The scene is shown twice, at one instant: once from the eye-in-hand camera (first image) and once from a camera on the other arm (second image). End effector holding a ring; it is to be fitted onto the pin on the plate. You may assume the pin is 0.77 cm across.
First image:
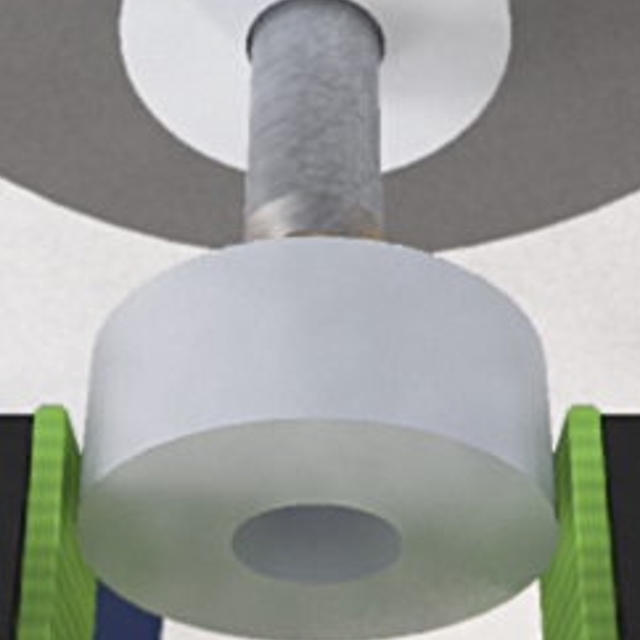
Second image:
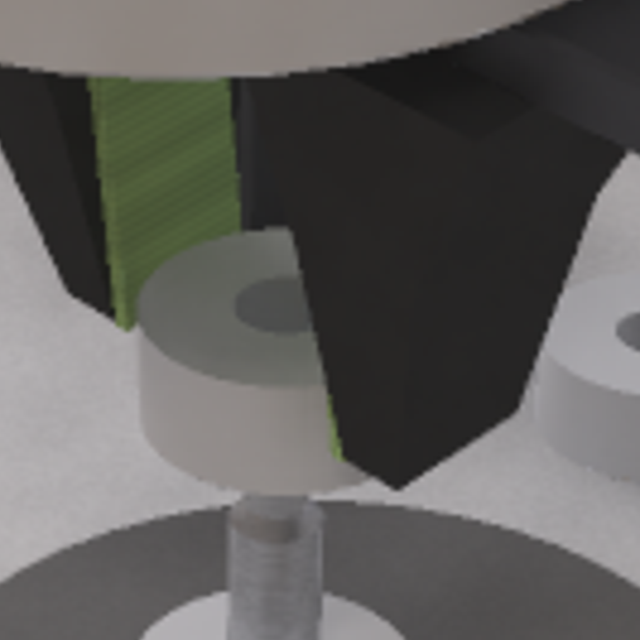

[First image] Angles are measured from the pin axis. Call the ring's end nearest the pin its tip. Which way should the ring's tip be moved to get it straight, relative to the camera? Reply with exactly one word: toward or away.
away
